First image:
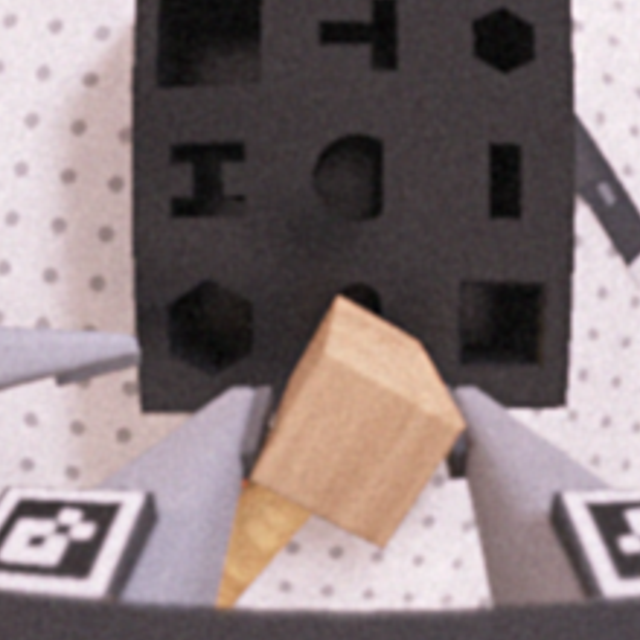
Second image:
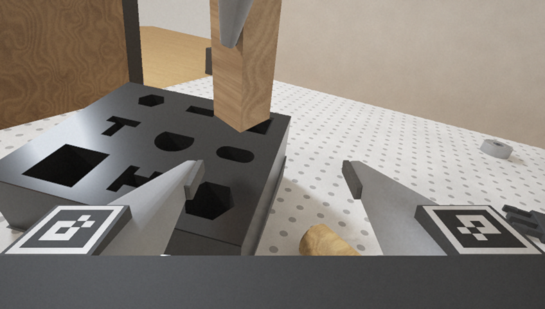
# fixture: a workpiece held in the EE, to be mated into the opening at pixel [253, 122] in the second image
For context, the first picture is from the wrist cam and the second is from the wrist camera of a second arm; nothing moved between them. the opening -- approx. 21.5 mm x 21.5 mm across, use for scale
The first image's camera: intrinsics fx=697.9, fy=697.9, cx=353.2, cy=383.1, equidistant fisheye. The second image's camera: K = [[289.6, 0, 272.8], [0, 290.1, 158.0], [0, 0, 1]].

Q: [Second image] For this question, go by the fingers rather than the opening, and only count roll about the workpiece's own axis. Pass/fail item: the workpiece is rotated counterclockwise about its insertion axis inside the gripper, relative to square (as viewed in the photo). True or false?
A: False
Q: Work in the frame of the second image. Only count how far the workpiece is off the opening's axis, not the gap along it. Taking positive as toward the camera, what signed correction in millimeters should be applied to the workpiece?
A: -40 mm
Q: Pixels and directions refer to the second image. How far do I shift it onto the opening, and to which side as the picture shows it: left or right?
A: 7 mm to the right
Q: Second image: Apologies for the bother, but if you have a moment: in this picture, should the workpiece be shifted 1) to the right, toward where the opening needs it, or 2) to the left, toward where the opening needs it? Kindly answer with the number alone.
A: 1
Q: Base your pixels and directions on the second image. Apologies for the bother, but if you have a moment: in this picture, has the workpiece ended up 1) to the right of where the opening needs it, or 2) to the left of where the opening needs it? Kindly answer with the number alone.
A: 2
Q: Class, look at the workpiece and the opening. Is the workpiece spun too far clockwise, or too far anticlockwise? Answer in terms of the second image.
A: clockwise
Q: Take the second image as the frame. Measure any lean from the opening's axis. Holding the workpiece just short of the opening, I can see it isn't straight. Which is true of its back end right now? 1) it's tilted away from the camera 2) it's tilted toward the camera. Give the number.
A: 2
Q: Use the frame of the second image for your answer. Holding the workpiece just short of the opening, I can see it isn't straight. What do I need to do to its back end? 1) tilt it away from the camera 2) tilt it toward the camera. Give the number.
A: 1
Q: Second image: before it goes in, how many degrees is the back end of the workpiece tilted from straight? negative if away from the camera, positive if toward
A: +3°
